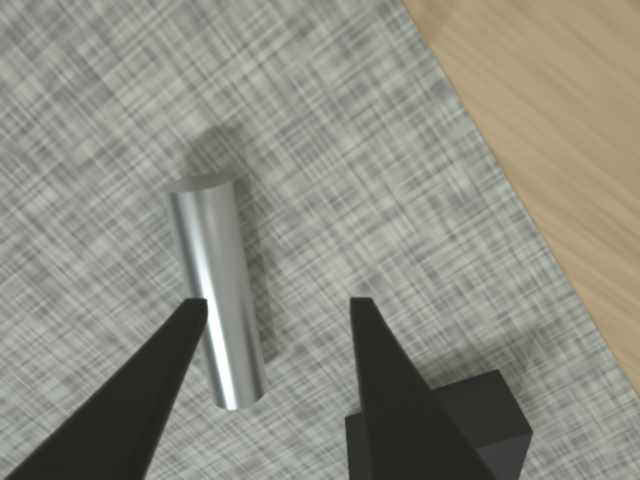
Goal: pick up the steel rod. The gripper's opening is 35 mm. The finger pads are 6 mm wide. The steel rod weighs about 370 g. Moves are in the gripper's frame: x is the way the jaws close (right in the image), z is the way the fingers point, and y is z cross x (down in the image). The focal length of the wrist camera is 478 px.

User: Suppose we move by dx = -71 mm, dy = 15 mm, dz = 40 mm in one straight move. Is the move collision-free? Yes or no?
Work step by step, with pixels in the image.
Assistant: Path of the gripper's tip: (279, 305) to (80, 287)
Height above the table: 79 mm to 39 mm
Nothing is in the way.
Answer: Yes

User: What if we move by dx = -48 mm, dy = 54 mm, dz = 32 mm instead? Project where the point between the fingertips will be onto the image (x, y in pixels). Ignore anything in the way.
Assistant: (156, 395)

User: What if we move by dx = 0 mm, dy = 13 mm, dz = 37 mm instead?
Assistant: (289, 284)

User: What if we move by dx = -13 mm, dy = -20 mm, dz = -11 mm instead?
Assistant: (208, 249)

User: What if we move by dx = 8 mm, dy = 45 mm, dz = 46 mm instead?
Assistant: (314, 350)

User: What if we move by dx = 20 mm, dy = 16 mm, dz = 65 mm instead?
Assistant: (345, 257)

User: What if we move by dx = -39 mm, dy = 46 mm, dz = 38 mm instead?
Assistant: (182, 365)

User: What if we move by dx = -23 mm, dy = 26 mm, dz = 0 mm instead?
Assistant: (197, 392)

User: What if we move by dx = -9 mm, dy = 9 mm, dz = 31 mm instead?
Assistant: (258, 282)
